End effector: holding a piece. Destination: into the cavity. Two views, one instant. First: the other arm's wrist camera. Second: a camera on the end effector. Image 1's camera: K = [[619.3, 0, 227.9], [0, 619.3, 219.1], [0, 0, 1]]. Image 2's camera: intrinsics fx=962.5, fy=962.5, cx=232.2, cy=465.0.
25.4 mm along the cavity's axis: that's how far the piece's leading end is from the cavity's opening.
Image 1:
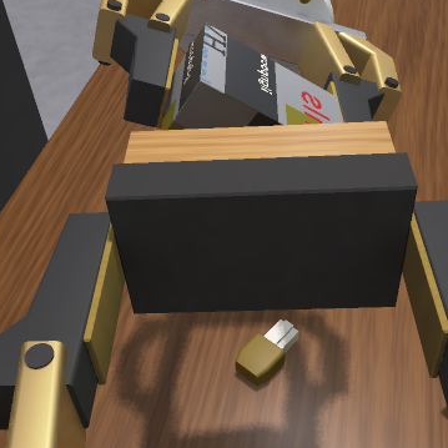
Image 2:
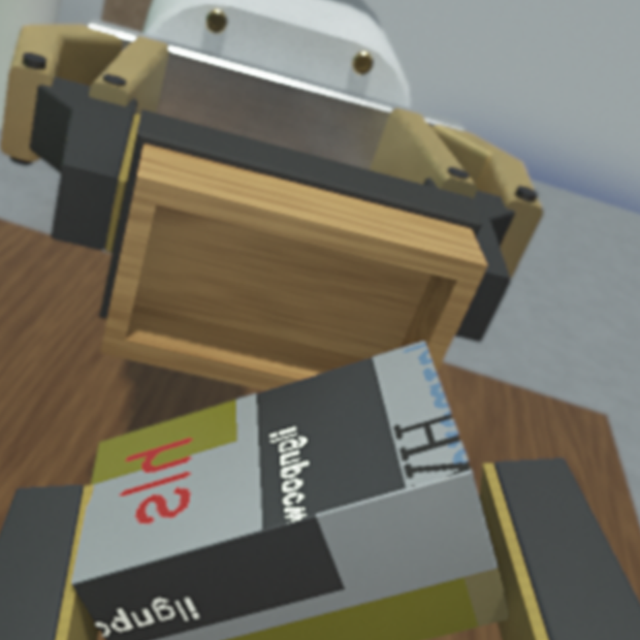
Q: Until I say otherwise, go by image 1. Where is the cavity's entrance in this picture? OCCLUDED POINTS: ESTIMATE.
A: [258, 182]
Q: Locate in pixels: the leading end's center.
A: [254, 151]
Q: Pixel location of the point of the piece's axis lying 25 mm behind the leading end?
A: [253, 98]
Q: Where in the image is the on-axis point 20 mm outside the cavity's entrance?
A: [257, 132]
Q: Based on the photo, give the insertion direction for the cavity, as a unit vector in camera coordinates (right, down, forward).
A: [-0.02, 0.67, -0.74]
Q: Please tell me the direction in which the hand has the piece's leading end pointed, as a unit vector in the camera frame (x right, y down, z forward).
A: [-0.02, 0.71, -0.71]
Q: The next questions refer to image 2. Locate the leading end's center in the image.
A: [282, 458]
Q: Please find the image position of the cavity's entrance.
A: [287, 310]
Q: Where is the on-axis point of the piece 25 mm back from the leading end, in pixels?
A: [292, 576]
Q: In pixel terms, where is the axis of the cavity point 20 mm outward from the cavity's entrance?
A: [293, 381]
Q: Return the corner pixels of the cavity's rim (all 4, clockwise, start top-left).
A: [156, 204], [457, 280], [401, 403], [125, 339]
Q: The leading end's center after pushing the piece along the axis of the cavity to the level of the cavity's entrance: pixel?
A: [276, 362]
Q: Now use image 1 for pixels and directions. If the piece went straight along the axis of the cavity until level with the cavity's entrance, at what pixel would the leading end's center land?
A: [255, 213]
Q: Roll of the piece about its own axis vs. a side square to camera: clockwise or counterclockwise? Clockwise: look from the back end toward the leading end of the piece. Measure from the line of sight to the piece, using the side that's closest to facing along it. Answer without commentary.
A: counterclockwise
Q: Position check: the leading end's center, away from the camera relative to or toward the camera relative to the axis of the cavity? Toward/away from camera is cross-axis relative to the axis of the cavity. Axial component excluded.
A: away
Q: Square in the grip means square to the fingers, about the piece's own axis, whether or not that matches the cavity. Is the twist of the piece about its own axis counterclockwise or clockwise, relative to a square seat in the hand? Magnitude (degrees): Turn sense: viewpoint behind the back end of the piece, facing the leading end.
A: counterclockwise, 15°
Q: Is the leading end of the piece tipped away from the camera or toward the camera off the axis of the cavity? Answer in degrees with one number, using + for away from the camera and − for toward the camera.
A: 3
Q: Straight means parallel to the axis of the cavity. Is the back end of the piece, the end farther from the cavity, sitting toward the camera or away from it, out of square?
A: Toward the camera
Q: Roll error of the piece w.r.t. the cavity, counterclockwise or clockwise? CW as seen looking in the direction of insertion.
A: counterclockwise
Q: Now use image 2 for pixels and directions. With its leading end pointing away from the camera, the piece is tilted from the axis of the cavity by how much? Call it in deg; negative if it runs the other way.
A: 3
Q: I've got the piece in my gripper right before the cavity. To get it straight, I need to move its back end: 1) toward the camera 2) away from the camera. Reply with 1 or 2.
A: 2
